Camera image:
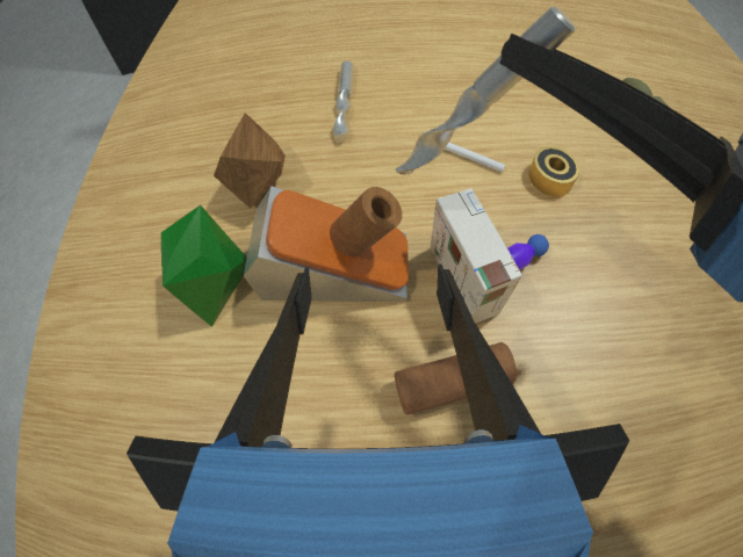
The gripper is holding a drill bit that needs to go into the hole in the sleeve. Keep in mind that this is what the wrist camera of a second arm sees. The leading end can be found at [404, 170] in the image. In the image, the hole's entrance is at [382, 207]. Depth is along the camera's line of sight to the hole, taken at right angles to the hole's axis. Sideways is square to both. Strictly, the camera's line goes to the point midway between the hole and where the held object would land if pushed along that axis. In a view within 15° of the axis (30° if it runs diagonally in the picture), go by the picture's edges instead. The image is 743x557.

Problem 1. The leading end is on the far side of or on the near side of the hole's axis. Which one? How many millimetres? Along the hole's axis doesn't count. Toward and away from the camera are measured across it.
0.0 mm
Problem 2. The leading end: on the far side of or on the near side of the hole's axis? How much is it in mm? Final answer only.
0.0 mm
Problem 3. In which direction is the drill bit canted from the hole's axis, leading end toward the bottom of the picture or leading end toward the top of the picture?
down
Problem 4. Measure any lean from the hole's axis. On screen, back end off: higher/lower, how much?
Higher, 2°
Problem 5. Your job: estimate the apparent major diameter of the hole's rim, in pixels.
24 px
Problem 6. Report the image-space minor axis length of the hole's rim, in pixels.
17 px
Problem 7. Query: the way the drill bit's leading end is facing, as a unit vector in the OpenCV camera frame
[-0.51, 0.39, 0.77]
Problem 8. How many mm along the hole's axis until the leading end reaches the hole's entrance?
28.1 mm
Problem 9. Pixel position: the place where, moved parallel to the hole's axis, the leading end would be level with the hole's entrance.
[374, 198]
